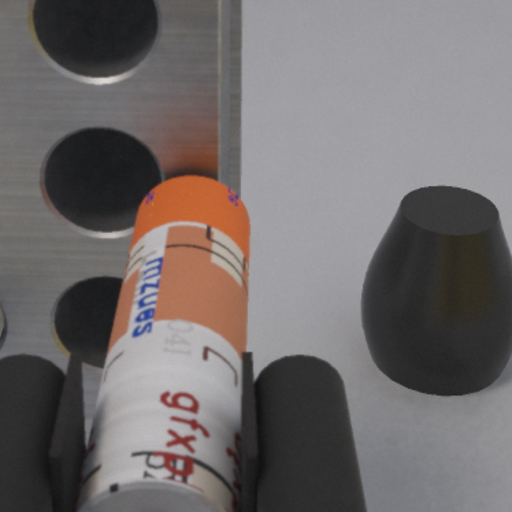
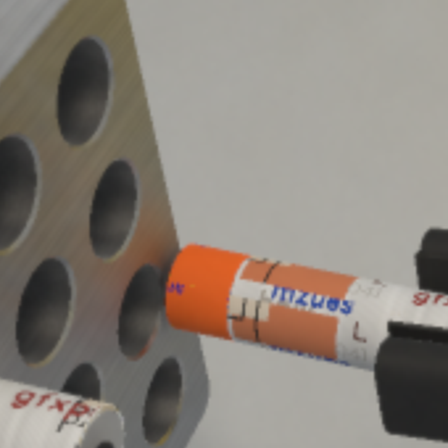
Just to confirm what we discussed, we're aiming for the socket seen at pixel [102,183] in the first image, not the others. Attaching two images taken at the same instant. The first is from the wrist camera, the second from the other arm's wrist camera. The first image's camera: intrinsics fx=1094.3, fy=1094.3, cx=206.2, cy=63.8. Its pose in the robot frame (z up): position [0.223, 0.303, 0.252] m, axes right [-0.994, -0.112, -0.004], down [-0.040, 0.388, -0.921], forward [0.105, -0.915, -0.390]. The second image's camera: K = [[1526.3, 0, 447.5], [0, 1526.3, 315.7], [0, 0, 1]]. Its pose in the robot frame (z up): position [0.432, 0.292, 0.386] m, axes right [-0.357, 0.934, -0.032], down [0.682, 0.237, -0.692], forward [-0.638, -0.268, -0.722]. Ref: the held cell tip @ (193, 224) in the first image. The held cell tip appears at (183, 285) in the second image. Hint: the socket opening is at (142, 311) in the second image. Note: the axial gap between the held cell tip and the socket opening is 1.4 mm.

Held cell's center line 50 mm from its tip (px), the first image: (166, 446)
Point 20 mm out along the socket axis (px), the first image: (82, 252)
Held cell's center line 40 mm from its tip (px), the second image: (362, 323)
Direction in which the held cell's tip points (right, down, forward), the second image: [-0.95, -0.20, 0.23]
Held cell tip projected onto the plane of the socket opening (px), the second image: (177, 284)
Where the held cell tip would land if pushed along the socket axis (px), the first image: (193, 220)

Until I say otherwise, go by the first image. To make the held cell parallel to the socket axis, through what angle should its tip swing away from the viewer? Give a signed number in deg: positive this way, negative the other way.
0

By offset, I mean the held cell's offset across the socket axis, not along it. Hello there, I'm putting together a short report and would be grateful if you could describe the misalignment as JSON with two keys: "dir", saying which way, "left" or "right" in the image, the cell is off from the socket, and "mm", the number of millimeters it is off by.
{"dir": "right", "mm": 16}

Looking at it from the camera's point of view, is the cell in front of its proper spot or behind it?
behind

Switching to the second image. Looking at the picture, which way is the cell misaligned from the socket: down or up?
Up

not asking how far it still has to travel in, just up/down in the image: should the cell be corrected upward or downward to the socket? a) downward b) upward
a
